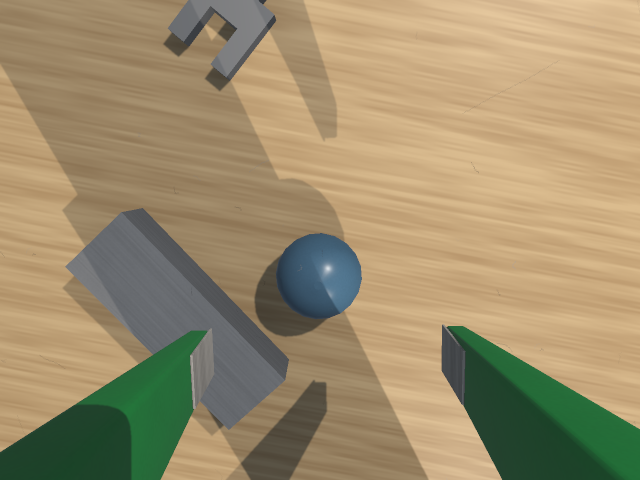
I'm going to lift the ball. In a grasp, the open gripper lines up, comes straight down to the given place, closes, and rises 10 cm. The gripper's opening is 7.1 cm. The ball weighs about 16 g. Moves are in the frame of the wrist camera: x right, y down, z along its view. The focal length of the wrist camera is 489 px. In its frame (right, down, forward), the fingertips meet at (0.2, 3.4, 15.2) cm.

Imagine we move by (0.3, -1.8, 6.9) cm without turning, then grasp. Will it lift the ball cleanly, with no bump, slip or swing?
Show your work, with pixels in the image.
Open fingertips: (253, 277) and (410, 274)
Their height above the table: 1.0 cm
Way in: clear.
The fingers overlap it by 2.7 cm from their tips.
Width at the pads: 3.7 cm
Once gripped, the pads press on it head-on.
Weight: about 16 g
Center of mass: (318, 275), 0.2 cm horizontally from the middle of where it's gripped
The pads can hold that.
Answer: Yes.

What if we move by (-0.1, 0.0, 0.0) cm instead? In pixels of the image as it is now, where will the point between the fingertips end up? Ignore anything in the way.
(323, 349)

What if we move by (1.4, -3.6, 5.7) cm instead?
(358, 234)

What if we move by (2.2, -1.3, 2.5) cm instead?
(386, 298)

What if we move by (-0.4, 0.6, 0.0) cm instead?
(313, 367)
